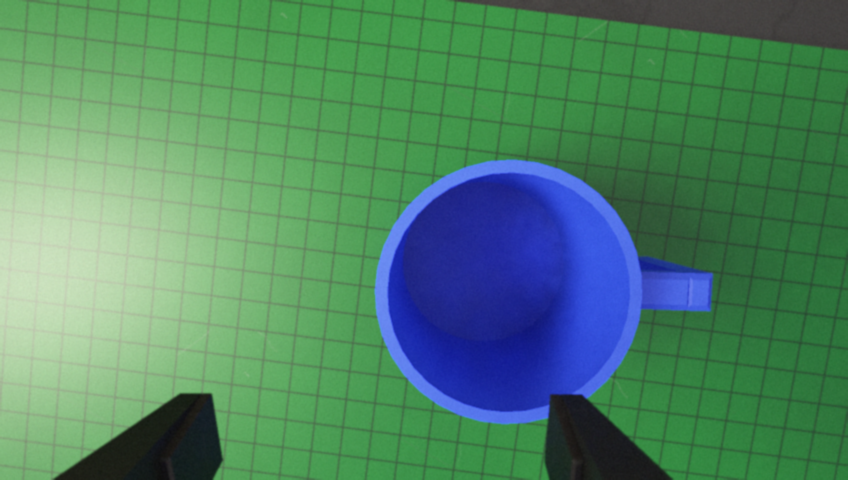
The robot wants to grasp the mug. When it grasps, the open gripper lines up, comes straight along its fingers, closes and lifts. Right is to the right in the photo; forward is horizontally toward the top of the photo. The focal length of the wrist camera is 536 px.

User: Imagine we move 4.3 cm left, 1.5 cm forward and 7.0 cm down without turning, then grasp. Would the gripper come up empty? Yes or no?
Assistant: Yes

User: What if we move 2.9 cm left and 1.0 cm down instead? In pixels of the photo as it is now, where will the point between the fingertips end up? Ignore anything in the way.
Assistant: [251, 406]
